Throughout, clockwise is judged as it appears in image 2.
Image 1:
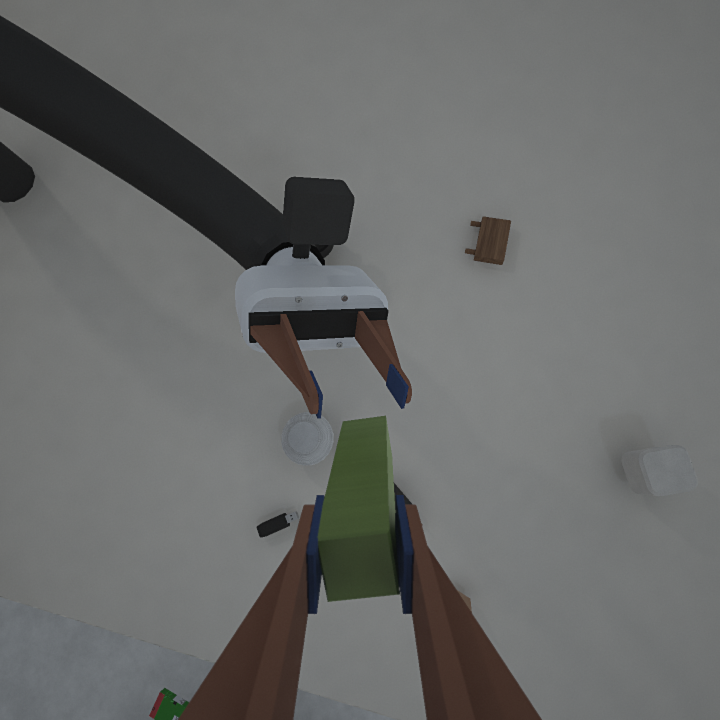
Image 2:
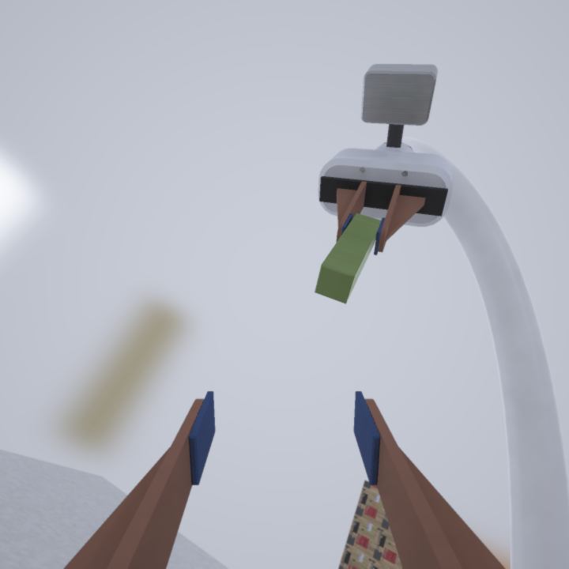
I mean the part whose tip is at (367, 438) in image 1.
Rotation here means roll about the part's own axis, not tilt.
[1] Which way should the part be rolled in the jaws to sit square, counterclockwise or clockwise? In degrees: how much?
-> 9° counterclockwise

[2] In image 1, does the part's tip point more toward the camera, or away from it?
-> away
